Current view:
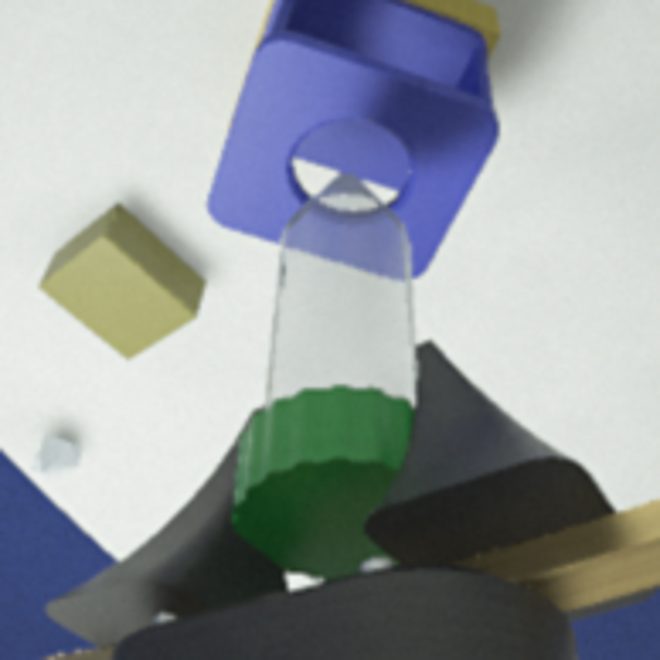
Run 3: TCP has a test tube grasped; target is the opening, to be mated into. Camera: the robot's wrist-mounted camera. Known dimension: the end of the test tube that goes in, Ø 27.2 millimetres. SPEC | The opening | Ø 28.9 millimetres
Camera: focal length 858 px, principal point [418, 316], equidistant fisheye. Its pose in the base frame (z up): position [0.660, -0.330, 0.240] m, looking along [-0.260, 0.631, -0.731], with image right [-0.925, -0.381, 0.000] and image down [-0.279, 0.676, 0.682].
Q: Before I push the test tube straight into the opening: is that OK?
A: No. Tilt the test tube's back end 3° left, pivoting on its tip. Shift the test tube 0.9 mm right and 2.1 mm to the far side. Then push it straight in.

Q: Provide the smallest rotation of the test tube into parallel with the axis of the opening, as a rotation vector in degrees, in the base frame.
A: [-2, 3, 0]

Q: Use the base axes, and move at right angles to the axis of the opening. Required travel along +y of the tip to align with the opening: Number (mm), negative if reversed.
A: 1.8

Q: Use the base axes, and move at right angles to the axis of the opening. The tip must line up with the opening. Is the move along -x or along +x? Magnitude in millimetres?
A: -x, 1.4 mm

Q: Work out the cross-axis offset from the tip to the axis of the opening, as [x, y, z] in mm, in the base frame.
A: [-1.4, 1.8, 0.0]

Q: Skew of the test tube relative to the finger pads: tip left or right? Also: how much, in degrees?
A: Left, 3°

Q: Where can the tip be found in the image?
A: [346, 184]

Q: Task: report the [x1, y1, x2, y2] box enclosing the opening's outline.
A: [292, 122, 410, 221]

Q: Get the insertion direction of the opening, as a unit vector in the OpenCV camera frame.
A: [0.00, -0.68, 0.73]

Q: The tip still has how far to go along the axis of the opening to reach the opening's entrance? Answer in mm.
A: 7.9 mm

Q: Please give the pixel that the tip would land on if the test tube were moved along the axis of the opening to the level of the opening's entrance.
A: [348, 166]

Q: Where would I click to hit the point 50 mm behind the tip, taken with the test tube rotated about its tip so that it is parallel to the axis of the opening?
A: [329, 334]
